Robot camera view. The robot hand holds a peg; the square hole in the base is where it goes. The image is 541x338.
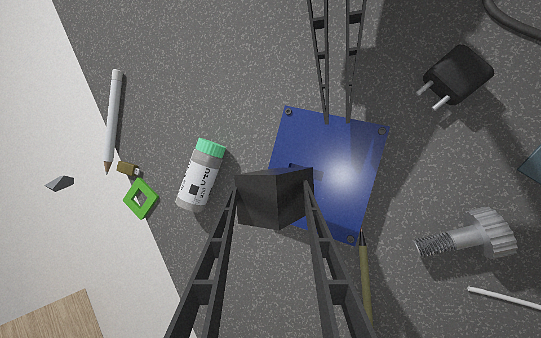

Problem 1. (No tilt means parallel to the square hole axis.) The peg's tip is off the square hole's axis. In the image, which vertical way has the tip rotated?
Up
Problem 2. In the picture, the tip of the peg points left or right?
right
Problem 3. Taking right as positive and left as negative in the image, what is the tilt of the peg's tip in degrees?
19°
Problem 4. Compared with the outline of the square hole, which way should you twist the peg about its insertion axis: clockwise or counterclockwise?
Twist it clockwise.
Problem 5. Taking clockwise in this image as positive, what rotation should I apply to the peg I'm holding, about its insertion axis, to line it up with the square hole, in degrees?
+16°
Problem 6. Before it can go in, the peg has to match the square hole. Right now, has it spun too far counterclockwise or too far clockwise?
counterclockwise
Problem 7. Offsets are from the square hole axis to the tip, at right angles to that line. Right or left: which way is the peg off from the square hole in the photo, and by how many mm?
Right, 1.5 mm
